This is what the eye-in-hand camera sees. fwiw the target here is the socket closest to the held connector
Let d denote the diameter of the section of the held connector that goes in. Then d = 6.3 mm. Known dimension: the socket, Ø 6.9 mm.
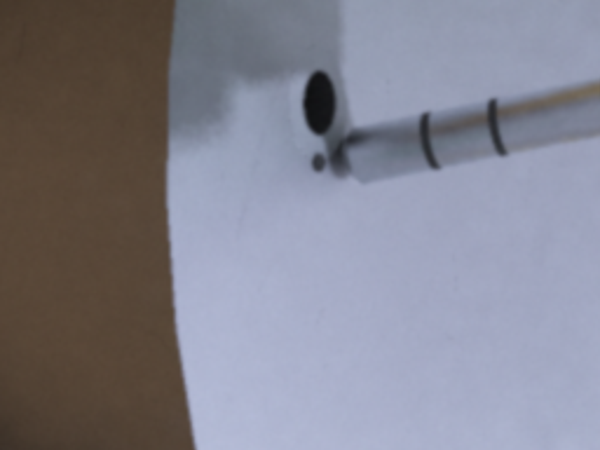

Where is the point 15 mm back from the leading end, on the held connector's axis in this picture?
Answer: (483, 130)
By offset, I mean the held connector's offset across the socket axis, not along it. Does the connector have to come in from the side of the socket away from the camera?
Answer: Yes
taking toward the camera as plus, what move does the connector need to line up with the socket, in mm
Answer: +5.6 mm
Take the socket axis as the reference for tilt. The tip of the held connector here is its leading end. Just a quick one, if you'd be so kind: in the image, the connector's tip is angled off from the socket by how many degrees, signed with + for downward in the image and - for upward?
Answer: +11°
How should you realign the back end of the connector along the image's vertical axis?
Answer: Tilt it down
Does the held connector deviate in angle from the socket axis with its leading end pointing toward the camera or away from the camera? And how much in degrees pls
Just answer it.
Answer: 8° toward
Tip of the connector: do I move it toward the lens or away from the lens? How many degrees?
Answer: Away from the lens, 8°
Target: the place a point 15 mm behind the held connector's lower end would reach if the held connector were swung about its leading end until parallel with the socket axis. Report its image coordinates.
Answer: (479, 157)
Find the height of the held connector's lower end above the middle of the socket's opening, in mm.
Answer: 0.7
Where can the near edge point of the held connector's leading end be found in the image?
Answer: (343, 157)
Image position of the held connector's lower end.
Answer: (350, 157)
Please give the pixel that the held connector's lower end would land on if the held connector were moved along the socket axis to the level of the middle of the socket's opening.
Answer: (345, 157)
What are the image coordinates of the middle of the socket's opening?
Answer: (319, 103)
